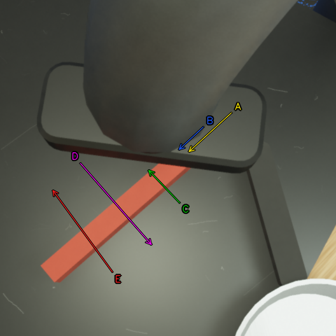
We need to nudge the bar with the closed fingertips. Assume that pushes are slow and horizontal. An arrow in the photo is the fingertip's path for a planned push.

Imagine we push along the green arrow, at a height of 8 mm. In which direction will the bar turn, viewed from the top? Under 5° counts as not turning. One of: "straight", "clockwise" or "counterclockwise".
counterclockwise
